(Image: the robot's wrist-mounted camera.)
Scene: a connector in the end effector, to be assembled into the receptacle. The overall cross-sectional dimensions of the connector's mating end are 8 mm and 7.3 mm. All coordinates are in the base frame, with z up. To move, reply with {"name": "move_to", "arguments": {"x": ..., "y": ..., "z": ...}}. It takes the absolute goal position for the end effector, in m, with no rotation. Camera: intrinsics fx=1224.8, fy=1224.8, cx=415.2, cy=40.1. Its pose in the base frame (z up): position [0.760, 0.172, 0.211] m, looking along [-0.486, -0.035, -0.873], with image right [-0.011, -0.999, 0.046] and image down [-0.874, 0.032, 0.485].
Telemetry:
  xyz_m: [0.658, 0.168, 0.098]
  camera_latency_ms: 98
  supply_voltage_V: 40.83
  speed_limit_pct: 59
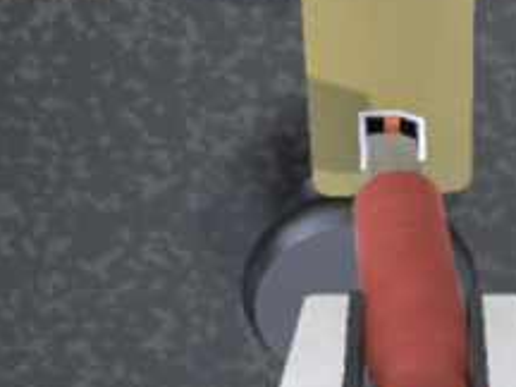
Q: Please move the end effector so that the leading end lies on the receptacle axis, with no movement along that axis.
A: {"name": "move_to", "arguments": {"x": 0.659, "y": 0.168, "z": 0.098}}
